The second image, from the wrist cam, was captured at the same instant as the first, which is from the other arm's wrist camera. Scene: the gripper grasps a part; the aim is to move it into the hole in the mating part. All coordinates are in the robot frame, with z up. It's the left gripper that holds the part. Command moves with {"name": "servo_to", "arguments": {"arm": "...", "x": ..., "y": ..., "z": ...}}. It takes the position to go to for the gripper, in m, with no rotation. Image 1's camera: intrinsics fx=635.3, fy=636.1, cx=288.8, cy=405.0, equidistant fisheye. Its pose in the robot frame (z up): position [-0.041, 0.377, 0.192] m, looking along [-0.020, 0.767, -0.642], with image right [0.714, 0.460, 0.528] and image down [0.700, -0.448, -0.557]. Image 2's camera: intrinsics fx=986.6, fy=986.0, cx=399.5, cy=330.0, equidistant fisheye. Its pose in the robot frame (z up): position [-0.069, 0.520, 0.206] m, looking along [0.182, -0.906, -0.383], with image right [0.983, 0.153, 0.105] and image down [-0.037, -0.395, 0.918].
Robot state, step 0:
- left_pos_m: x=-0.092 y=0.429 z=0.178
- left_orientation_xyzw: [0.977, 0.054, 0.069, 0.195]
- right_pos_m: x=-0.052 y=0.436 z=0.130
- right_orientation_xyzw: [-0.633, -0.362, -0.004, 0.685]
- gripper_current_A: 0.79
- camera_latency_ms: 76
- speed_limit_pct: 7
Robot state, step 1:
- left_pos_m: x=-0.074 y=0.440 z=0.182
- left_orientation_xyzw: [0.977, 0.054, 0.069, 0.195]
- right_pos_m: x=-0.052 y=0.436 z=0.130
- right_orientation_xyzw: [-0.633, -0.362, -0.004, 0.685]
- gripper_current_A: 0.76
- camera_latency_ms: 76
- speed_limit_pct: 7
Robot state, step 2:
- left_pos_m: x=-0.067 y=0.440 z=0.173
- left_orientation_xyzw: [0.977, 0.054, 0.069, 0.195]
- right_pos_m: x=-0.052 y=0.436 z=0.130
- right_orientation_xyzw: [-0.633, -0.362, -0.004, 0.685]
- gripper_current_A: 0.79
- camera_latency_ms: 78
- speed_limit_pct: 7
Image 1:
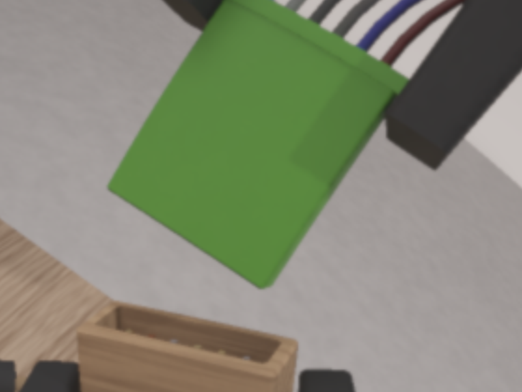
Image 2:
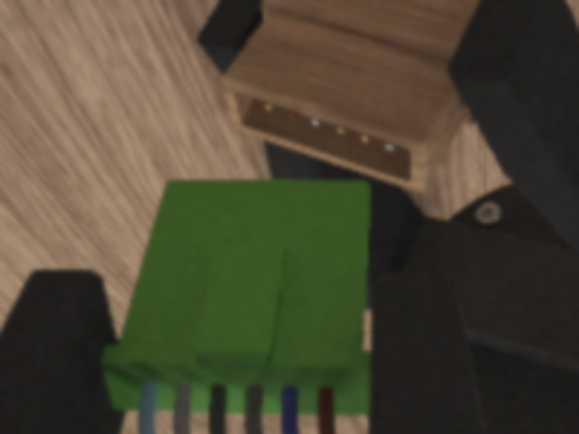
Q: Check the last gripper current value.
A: 0.79 A

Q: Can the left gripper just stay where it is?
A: {"name": "servo_to", "arguments": {"arm": "left", "x": -0.067, "y": 0.440, "z": 0.173}}

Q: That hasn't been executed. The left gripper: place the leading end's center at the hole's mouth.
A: {"name": "servo_to", "arguments": {"arm": "left", "x": -0.061, "y": 0.439, "z": 0.164}}
